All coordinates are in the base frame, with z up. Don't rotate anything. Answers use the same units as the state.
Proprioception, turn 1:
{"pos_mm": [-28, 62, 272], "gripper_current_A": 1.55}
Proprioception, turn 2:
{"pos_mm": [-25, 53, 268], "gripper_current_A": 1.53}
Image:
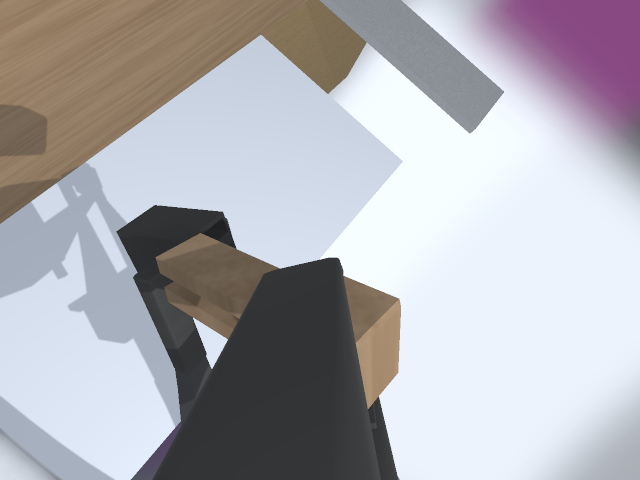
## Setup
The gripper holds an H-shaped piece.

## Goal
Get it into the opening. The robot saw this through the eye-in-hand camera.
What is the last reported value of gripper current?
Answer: 1.53 A
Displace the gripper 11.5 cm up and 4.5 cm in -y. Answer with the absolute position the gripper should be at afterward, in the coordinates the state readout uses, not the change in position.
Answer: [-25, 8, 383]
